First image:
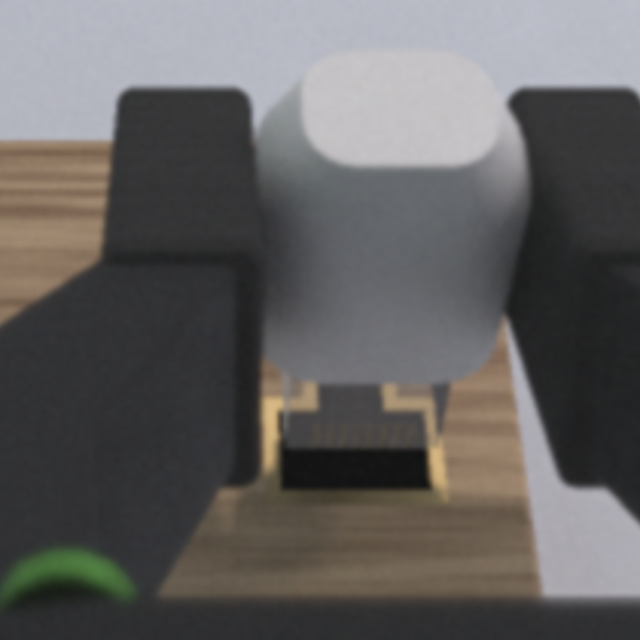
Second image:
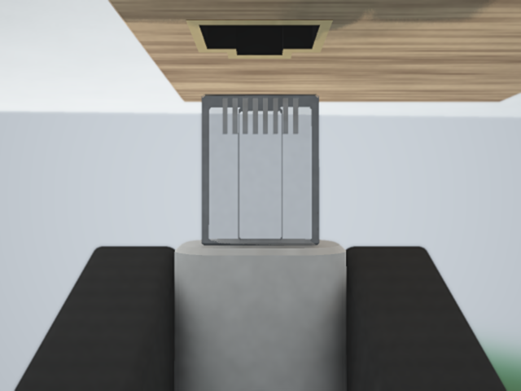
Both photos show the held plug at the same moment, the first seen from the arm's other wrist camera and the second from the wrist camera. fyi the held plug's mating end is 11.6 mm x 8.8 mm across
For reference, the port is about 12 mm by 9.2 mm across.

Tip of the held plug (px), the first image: (358, 409)
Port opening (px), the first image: (353, 449)
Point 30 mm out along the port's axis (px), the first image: (382, 240)
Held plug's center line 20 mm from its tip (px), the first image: (377, 267)
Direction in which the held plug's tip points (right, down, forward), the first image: [0.00, 0.69, 0.72]
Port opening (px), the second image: (259, 37)
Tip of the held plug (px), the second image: (260, 101)
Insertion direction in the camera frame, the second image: [0.00, -1.00, 0.02]
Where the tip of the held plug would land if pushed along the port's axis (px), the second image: (260, 37)
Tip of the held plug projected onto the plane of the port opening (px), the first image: (352, 450)
